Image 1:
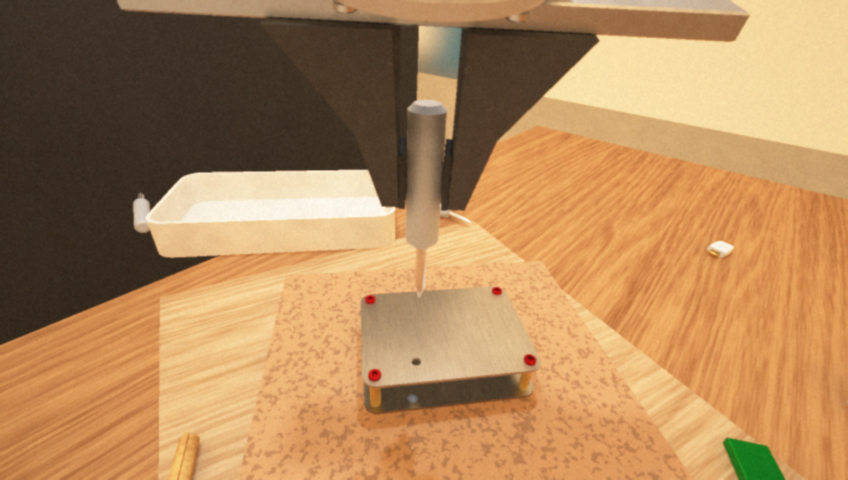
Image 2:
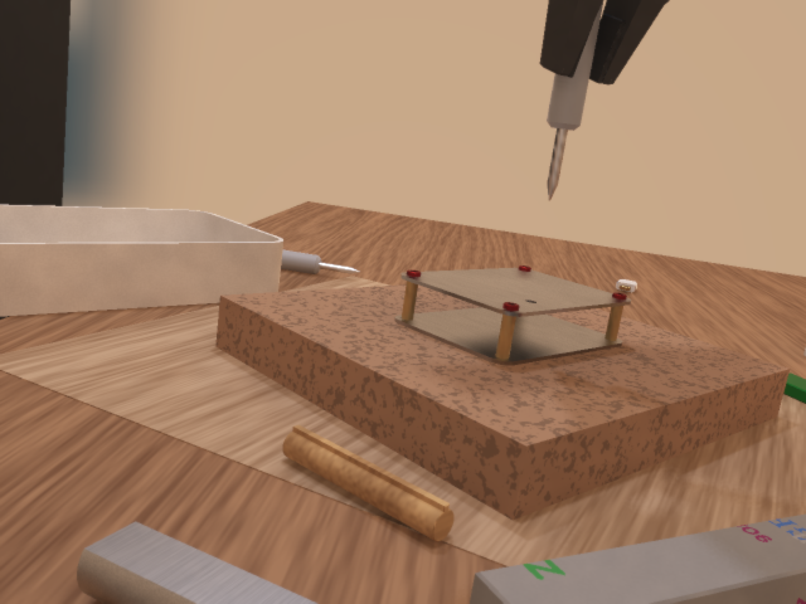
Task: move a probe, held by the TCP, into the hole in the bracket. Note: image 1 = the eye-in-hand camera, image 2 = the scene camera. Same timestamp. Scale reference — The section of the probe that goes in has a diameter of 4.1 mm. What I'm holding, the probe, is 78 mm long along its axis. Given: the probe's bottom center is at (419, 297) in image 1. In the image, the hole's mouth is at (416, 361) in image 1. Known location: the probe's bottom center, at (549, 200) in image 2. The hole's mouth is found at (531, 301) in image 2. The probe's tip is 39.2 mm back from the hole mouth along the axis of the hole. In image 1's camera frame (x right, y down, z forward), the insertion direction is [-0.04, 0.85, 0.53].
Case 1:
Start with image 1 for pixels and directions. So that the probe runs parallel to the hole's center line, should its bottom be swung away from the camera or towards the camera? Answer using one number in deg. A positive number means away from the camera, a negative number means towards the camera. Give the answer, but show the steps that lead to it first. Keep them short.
If it were straight, the probe would be seen about 50° from end-on
It's seen about 50° from end-on
Its upper end leans 50 - 50 = 0°
Answer: 0

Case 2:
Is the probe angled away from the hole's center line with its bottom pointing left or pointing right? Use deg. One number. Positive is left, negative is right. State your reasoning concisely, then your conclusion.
Bottom at (419, 297)
50 mm back along its center line: (424, 185)
If it were straight, that would be at (424, 185)
The difference has a component of 0.1 px left
At about 2.89 px/mm, that's 0.1 / 2.89 = 0.0 mm
Its upper end leans asin(0.0 / 50) = 0° that way
Answer: 0
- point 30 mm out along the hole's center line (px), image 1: (418, 313)
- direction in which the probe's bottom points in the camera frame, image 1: [-0.04, 0.85, 0.53]
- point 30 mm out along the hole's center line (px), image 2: (545, 224)
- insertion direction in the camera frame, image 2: [-0.14, 0.96, 0.22]
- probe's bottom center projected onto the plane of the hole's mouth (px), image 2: (531, 301)
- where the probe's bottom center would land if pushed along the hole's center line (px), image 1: (416, 361)
